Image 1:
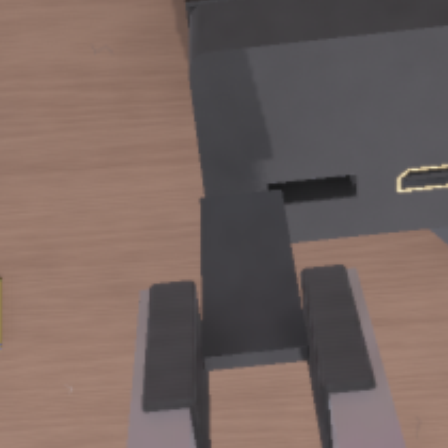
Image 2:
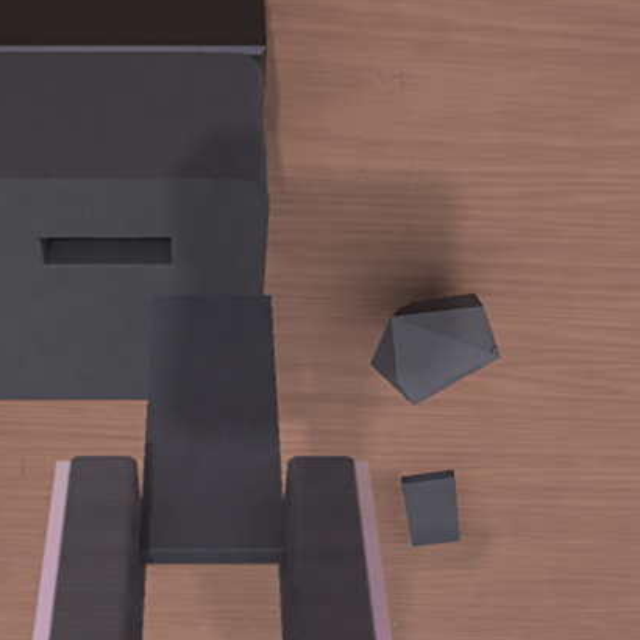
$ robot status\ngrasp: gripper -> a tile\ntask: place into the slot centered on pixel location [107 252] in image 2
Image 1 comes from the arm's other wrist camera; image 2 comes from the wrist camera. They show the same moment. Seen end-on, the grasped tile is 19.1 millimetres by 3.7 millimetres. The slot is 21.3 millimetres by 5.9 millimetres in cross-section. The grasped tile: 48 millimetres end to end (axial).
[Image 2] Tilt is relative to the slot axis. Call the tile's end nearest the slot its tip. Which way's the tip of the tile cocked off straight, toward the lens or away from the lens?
Away
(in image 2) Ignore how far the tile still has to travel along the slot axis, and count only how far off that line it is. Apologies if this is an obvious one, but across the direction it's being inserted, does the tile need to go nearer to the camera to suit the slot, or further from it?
nearer
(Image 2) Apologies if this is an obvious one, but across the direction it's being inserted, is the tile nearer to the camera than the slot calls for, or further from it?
further
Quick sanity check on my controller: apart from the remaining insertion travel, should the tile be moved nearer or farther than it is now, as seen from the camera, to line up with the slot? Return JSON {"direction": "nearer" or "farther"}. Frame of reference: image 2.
{"direction": "nearer"}
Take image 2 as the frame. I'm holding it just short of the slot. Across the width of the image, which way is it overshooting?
To the right.
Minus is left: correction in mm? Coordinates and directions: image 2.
-17.7 mm
